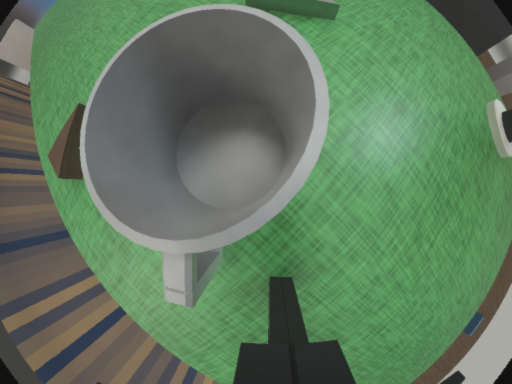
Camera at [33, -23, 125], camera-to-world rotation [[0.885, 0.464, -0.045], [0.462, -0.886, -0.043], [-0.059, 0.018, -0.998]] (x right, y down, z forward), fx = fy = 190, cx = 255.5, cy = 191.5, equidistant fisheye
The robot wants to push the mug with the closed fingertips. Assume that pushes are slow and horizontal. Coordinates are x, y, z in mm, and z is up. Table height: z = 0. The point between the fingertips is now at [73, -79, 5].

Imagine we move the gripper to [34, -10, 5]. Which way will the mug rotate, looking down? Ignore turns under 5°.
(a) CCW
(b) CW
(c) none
a

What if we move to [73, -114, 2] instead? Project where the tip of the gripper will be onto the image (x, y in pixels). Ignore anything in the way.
[256, 316]

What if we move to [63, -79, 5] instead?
[267, 280]

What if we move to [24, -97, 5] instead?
[207, 275]

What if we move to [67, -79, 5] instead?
[272, 282]
